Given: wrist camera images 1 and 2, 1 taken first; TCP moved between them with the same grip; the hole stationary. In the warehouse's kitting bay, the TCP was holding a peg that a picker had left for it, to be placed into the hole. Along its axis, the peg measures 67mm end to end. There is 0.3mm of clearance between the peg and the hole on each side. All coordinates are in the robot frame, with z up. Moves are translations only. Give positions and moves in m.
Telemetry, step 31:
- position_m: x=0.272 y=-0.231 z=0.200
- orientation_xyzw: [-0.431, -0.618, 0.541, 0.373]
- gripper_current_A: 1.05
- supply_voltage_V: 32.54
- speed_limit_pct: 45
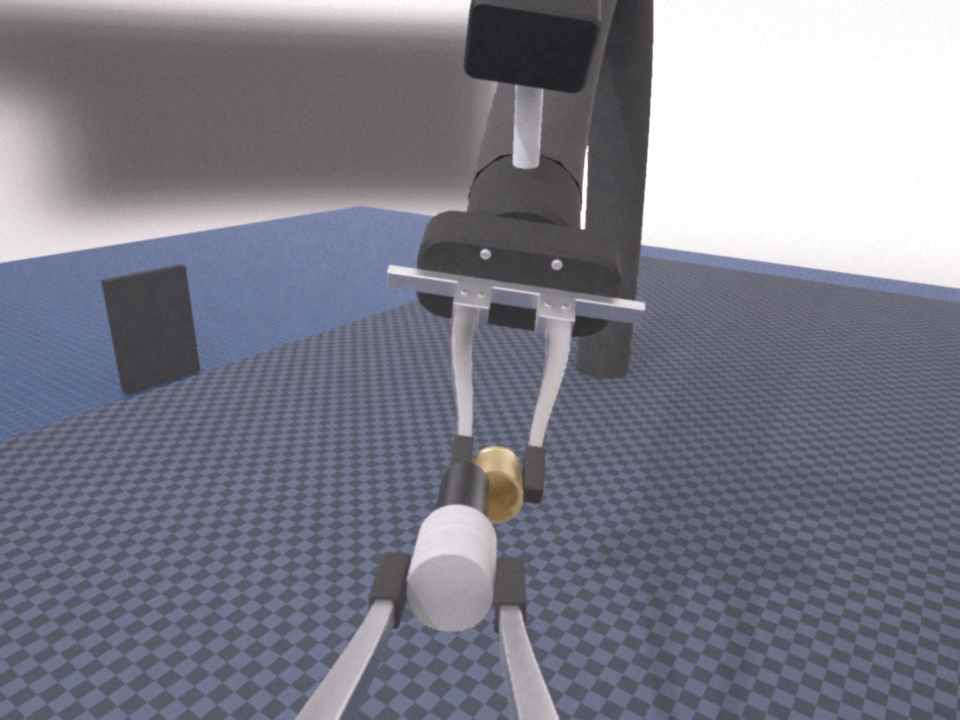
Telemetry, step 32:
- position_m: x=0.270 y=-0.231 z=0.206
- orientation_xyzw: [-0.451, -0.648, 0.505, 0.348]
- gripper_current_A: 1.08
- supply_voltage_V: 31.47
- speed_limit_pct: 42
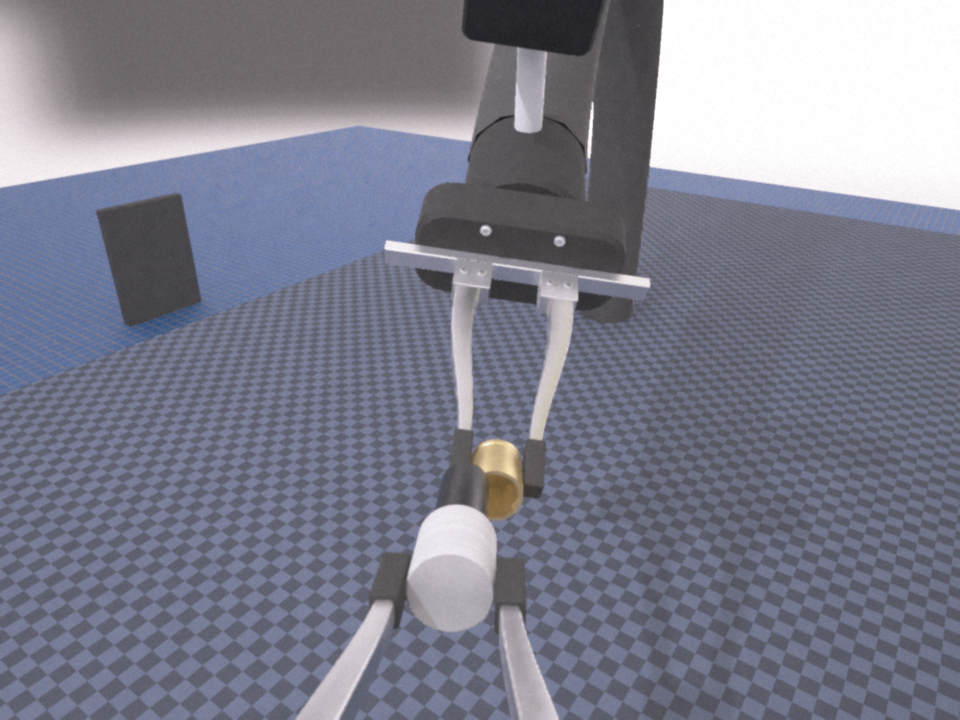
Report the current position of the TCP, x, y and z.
x=0.270 y=-0.231 z=0.206
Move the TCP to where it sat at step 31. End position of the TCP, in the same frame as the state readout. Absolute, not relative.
x=0.272 y=-0.231 z=0.200
